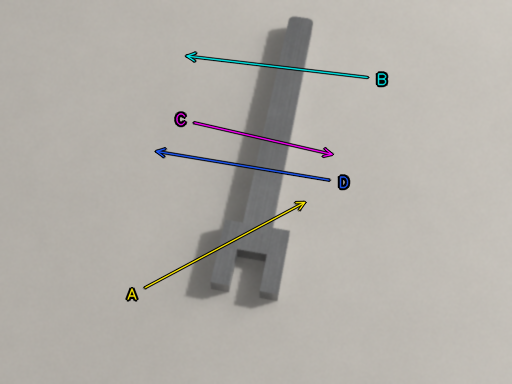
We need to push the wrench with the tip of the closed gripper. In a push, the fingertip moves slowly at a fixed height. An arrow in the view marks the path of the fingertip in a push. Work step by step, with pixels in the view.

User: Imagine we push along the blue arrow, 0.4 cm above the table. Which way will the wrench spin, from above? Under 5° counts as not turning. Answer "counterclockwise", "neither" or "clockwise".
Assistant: Center of mass: (273, 153)
Path: (329, 180) to (156, 151)
Looking along the push, its line passes 1.0 cm left of the center of mass.
Pushing on the left turns it clockwise.
Answer: clockwise
